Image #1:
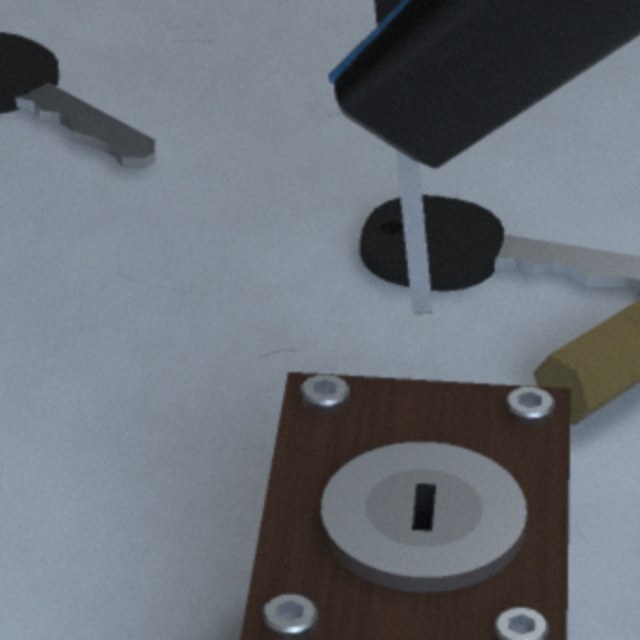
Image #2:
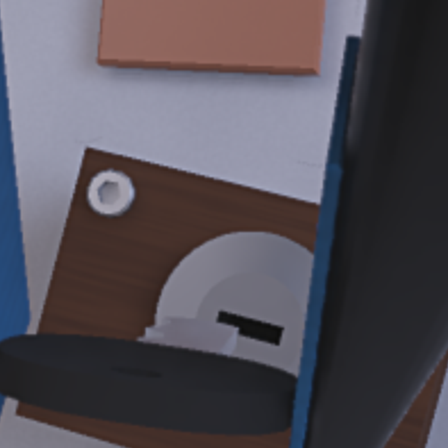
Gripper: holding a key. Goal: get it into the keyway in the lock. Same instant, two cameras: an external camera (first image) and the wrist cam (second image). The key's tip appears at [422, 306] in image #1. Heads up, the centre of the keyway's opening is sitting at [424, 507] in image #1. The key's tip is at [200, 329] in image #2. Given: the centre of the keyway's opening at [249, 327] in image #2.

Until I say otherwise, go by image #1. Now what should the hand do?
Swing the key's back end 6° to the right and 7° away from the viewer, pivoting on its tip. Turn it 6° clockwise, as seen from its back end. Move the key 1.1 mm to the right. Then slide it straight in.
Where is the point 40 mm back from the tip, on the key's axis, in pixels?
[394, 19]
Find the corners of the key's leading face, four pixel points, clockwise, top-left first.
[412, 299], [431, 297], [432, 312], [413, 314]
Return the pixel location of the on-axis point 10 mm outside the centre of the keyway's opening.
[426, 444]
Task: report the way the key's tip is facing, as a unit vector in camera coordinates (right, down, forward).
[0.04, 0.70, 0.71]
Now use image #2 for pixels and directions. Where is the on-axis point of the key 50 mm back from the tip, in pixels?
[135, 390]
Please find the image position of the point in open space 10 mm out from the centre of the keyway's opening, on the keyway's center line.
[235, 325]
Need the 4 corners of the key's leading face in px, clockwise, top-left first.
[190, 318], [213, 321], [210, 340], [187, 337]
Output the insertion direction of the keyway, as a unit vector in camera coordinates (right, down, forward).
[0.23, 0.03, 0.97]
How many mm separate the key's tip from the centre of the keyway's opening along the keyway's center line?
30.6 mm
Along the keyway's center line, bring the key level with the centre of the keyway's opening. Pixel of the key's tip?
[246, 335]
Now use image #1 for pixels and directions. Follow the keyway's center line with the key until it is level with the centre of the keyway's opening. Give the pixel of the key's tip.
[415, 506]
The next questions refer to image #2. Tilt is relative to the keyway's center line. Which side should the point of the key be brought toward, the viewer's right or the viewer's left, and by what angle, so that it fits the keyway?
The viewer's right, 6°
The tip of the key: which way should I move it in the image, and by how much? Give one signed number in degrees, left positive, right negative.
-6°
